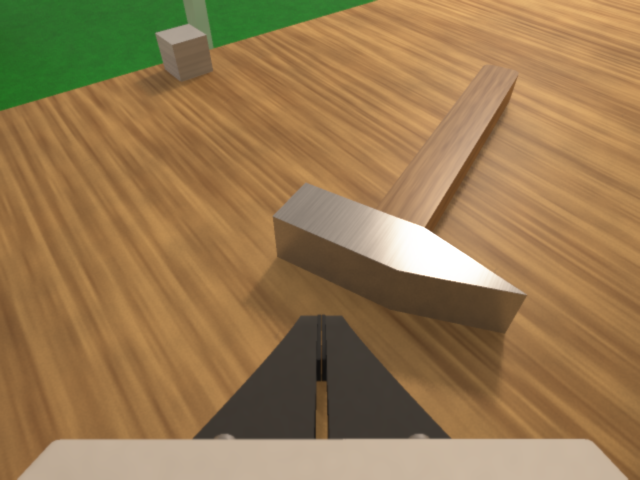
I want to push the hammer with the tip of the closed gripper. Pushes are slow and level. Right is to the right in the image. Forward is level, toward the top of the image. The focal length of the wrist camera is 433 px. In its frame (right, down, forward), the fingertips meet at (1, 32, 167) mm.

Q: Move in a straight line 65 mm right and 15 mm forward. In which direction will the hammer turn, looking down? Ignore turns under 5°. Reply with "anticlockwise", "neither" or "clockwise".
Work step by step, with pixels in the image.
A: The push goes from (321, 323) to (480, 292).
In the image, it goes mostly right.
The center of mass is at (382, 239).
The push's line passes below the center of mass.
Pushing right, below the center of mass, turns it counterclockwise.
Answer: anticlockwise
